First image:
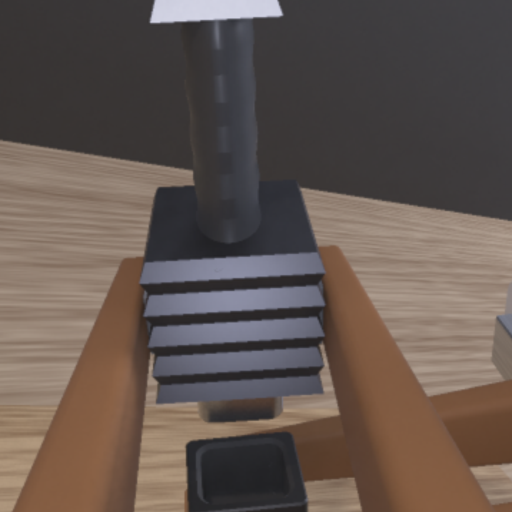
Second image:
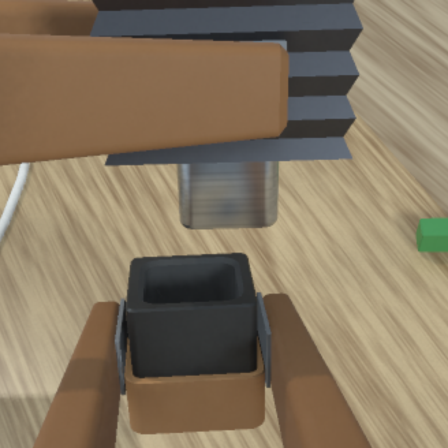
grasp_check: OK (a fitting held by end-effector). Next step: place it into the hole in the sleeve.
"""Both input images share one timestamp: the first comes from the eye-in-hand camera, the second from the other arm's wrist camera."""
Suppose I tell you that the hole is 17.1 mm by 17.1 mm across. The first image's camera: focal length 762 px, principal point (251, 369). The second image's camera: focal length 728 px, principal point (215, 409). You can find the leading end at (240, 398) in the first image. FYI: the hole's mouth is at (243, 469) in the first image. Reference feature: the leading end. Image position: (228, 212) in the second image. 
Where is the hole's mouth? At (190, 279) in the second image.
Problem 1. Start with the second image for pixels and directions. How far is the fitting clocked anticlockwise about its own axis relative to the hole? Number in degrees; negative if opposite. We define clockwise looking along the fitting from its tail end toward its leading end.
-3

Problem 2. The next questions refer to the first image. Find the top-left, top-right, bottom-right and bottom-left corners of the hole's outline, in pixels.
(199, 446), (280, 439), (292, 494), (202, 503)

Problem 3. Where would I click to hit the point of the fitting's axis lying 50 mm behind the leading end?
(224, 149)

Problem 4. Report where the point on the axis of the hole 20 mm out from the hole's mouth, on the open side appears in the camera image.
(238, 387)

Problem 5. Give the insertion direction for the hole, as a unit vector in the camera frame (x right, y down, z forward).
[0.04, 0.84, 0.55]

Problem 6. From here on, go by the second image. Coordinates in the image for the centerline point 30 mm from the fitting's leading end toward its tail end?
(224, 16)

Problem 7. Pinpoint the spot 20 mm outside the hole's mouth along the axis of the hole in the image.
(184, 169)

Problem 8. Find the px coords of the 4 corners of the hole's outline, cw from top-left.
(144, 262), (233, 258), (240, 297), (142, 302)

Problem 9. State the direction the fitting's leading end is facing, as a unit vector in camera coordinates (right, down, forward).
[0.03, 0.82, 0.57]

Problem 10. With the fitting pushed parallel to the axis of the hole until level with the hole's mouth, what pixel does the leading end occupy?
(229, 278)

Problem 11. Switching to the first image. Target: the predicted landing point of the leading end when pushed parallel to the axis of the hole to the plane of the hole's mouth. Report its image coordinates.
(243, 446)
